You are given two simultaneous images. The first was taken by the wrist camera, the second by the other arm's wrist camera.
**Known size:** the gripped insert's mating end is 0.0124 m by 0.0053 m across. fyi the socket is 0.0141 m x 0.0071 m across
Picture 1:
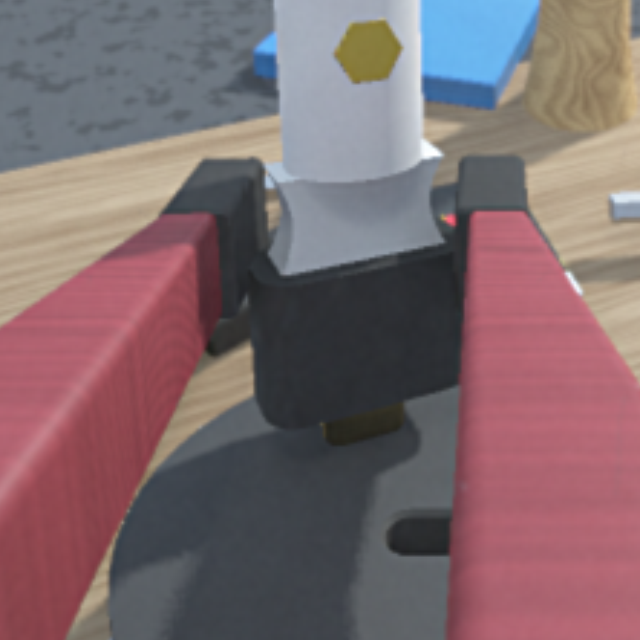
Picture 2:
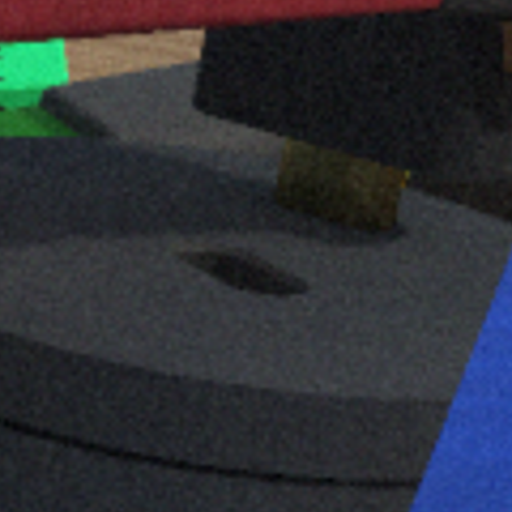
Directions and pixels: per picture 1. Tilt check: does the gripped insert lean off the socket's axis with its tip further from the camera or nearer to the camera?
nearer
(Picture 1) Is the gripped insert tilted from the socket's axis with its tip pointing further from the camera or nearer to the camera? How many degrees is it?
nearer, 2 deg
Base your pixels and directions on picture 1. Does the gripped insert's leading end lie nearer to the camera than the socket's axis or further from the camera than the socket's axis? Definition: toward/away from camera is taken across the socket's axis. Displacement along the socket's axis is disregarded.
further
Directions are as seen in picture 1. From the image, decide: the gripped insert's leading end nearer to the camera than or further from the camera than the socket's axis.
further
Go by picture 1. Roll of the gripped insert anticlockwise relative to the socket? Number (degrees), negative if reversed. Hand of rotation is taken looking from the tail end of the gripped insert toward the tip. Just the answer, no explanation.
26
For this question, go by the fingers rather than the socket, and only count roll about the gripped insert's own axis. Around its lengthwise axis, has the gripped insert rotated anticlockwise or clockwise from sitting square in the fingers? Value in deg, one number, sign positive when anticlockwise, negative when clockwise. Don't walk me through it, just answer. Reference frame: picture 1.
26
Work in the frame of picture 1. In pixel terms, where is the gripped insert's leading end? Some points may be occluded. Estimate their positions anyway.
(364,429)
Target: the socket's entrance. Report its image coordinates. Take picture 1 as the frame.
(440,531)
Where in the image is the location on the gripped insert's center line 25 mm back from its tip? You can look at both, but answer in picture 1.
(358,272)
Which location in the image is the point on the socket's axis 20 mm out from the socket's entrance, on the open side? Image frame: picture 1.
(438,394)
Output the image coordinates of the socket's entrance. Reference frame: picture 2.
(238,267)
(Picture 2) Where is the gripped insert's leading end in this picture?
(333,216)
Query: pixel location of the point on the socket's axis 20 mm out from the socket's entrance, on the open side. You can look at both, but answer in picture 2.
(273,49)
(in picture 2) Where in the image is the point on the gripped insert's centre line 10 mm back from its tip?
(352,114)
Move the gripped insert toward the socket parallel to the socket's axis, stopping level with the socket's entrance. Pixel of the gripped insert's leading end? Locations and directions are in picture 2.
(333,218)
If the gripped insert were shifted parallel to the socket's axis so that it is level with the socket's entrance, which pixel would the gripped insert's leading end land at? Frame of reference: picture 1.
(364,431)
